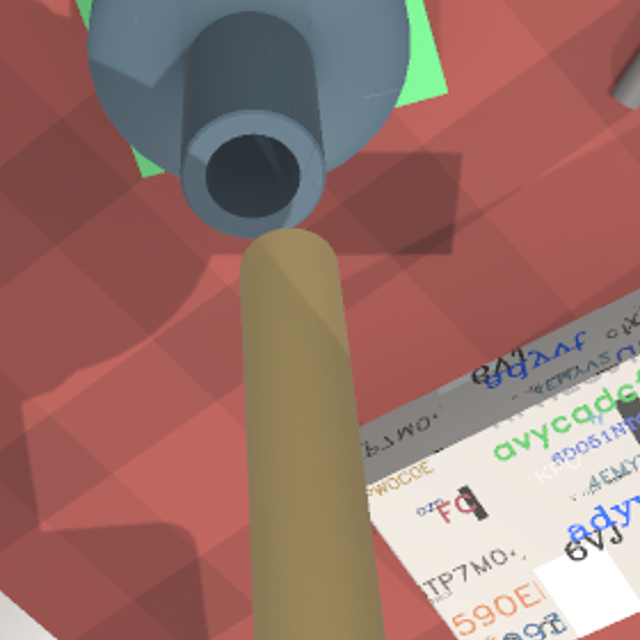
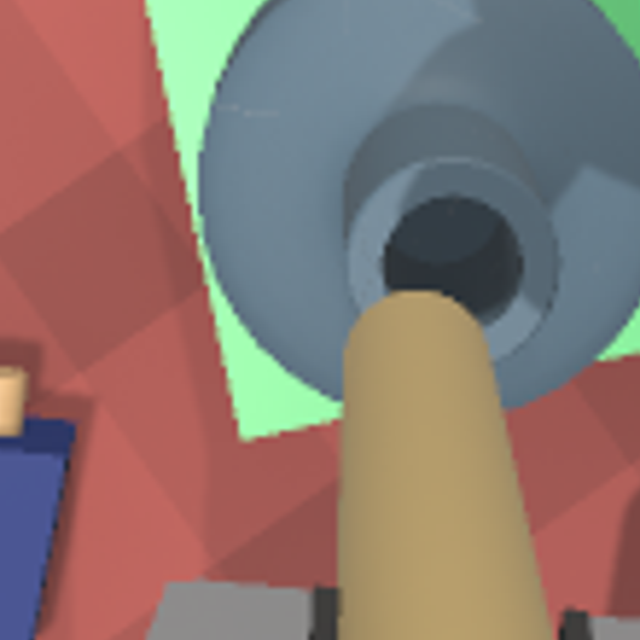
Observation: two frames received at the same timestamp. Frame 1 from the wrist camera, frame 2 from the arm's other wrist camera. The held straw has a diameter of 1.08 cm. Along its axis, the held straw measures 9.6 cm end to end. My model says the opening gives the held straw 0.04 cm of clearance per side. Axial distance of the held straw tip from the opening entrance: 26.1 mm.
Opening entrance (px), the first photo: (252, 176)
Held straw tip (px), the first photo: (288, 270)
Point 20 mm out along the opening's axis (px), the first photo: (255, 259)
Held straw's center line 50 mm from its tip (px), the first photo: (315, 587)
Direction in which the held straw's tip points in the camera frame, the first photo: [0.00, -0.51, 0.86]
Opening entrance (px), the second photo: (452, 266)
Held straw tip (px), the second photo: (416, 363)
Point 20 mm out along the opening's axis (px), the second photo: (463, 319)
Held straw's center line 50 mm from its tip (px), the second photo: (433, 539)
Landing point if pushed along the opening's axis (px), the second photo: (407, 289)
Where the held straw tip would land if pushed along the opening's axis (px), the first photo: (281, 160)
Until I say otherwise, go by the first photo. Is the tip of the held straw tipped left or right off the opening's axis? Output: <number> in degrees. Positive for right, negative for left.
-1
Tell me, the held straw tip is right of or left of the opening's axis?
Right
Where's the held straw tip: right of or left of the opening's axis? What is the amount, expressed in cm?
Right, 0.36 cm
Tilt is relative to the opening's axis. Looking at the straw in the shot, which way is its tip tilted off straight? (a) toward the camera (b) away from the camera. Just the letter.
a
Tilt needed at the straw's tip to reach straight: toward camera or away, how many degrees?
Away, 2°
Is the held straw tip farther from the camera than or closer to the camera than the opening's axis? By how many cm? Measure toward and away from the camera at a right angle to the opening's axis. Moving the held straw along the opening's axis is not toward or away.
Closer, 0.20 cm
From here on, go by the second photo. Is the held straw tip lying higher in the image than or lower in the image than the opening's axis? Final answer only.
Lower
